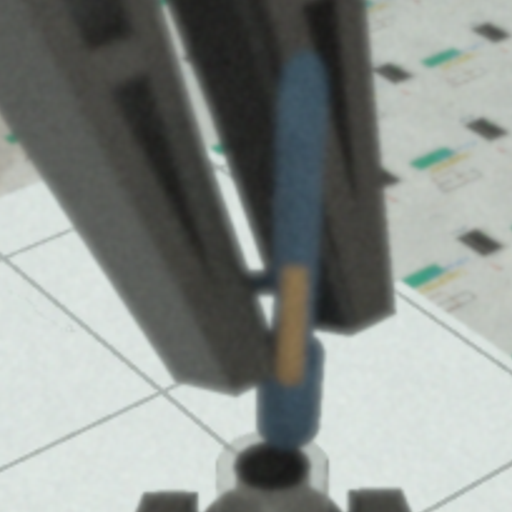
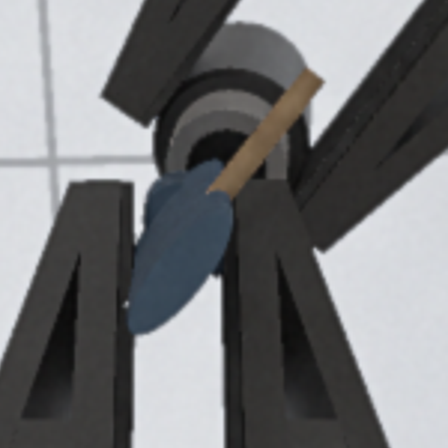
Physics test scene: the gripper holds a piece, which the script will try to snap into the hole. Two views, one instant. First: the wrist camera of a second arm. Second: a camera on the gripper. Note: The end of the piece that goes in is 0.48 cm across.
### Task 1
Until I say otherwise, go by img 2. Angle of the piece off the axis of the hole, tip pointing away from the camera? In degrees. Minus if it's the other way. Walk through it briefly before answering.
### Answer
If it were straight, the piece would be seen about 16° from end-on
It's seen about 7° from end-on
Its rear end leans 16 - 7 = 9° toward the camera, so its tip points away from the camera
So: 9

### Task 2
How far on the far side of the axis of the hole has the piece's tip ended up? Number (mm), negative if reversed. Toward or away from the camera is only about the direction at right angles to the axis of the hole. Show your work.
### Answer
Img 2: tip at (178, 205), hole at (226, 168)
Img 1: tip at (287, 425), hole at (272, 465)
Let g be the gap along the axis, d the offset away from img 2's camera, and s the offset to the right in img 2
s ≈ -2.6 mm
In img 2 it looks 3.0 mm out along the axis: 0.26 g + 0.96 d + 0.03 s = 3.0
In img 1 it looks 3.0 mm out along the axis: 0.75 g + 0.6 d - 0.26 s = 3.0
Solving: g = 0.7 mm, d = 3.0 mm
So: 3.0

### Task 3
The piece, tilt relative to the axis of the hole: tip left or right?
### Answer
left
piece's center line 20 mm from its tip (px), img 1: (297, 226)
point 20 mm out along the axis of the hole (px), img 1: (269, 234)
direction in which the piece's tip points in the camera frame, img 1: [-0.03, 0.59, 0.81]
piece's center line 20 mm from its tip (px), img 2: (179, 246)
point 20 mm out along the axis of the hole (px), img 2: (209, 256)
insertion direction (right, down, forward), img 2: [0.07, -0.29, 0.95]
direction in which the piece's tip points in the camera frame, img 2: [0.00, -0.14, 0.99]
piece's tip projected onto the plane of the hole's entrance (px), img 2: (179, 203)
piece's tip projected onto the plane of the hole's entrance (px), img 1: (287, 431)
